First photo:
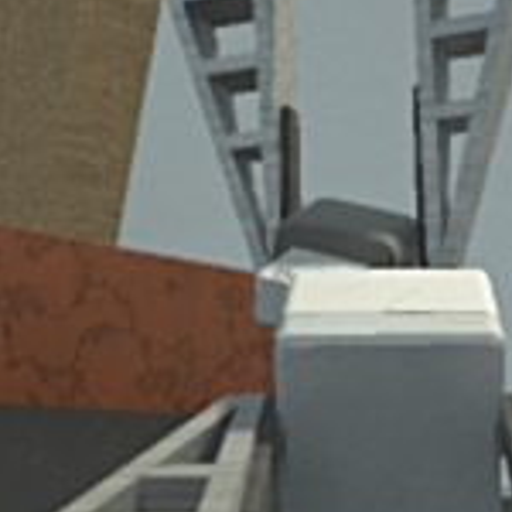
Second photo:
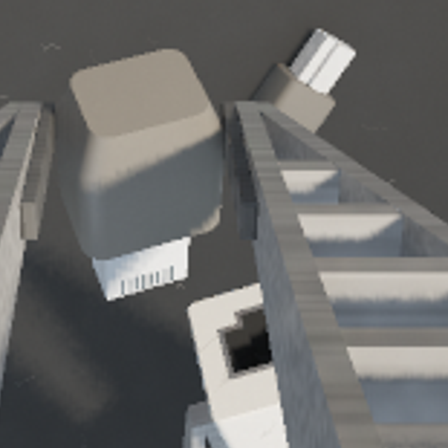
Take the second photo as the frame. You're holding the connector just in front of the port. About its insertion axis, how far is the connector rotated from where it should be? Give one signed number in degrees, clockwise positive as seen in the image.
-10°
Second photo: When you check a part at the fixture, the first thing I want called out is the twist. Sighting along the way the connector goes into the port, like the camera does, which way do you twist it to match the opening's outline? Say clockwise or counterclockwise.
clockwise
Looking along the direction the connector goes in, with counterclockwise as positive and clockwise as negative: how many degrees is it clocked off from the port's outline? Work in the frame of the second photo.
10°
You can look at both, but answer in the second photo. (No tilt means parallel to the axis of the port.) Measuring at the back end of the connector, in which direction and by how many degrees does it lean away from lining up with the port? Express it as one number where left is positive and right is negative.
-16°
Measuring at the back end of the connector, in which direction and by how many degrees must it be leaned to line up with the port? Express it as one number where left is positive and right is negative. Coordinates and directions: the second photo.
+16°
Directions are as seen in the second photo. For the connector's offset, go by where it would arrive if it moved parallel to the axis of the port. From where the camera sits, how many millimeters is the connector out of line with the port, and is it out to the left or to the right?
12.3 mm, to the left
